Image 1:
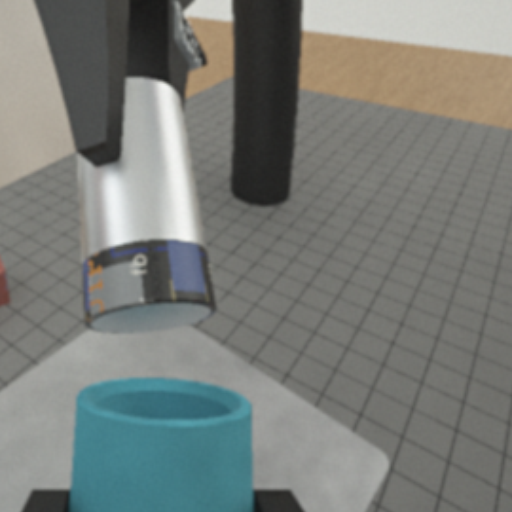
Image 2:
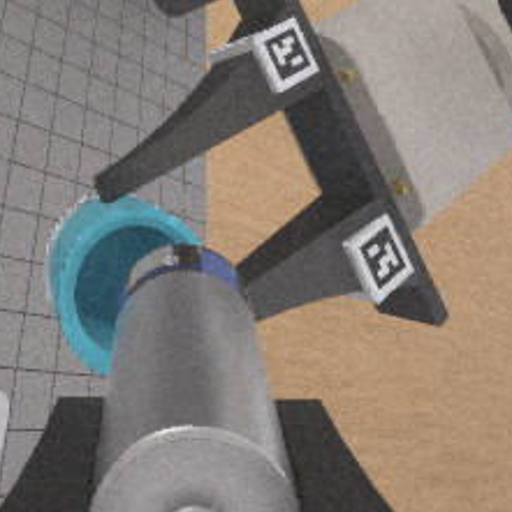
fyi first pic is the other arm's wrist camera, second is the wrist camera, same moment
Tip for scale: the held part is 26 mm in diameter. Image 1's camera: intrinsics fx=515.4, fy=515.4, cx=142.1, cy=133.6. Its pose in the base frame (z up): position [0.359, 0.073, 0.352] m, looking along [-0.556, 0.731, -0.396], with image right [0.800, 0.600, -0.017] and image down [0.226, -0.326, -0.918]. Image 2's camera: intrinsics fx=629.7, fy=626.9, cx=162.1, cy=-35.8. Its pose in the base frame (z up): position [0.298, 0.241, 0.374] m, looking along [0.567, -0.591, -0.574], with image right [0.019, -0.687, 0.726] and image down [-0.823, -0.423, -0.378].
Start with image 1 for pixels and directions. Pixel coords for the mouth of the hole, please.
[163, 396]

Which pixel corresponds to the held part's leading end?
[151, 319]

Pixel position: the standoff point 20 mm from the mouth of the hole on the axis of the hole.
[166, 291]

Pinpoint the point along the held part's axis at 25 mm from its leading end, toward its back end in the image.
[138, 202]

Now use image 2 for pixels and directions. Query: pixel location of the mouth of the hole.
[136, 291]

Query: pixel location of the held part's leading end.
[184, 308]

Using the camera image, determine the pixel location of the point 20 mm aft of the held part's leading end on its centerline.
[187, 373]

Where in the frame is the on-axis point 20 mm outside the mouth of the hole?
[155, 316]

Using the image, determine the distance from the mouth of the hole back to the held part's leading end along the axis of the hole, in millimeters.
15.1

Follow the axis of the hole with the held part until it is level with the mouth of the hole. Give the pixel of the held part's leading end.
[166, 290]

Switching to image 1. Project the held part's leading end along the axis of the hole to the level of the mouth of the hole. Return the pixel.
[148, 404]

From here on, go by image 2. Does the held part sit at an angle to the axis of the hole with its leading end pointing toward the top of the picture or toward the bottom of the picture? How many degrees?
15 deg up

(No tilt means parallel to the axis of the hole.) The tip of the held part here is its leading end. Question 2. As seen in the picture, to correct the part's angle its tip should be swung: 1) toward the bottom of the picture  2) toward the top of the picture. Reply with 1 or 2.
1

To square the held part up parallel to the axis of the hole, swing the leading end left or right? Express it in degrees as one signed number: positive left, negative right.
13

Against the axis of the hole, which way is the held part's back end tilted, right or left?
left

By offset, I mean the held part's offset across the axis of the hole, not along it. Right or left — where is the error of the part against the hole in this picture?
Right

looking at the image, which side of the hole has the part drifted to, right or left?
right
